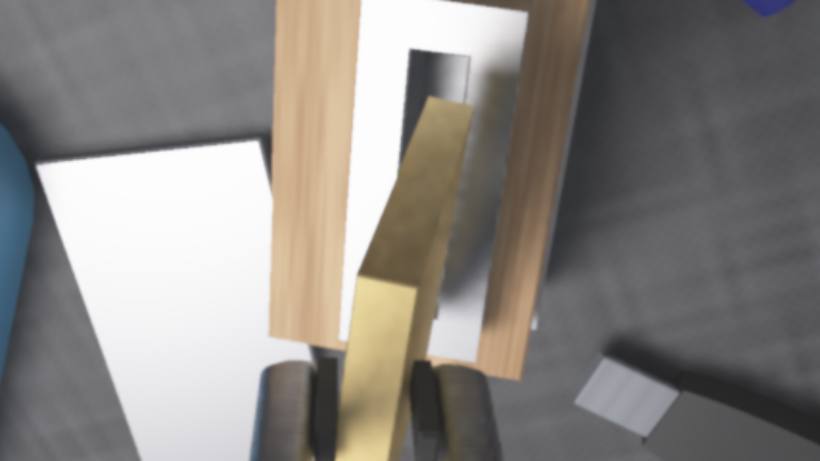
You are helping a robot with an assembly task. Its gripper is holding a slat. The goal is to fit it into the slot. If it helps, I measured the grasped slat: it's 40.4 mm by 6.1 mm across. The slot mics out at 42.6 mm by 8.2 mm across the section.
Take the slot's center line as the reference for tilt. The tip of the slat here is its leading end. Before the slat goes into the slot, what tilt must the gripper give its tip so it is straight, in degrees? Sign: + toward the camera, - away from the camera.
-2°
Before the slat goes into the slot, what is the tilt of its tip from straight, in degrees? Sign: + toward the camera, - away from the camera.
+2°
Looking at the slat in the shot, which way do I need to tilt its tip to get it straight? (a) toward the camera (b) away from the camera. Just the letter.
b
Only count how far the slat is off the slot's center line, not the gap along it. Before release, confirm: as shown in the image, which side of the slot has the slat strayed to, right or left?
Right
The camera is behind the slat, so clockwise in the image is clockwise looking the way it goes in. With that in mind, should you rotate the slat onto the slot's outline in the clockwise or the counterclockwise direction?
Rotate it in the counterclockwise direction.
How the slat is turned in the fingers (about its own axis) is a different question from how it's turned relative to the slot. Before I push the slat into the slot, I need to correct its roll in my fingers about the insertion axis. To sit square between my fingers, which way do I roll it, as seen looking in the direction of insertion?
Counterclockwise
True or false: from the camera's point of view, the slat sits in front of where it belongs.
False
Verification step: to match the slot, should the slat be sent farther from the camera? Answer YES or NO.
NO
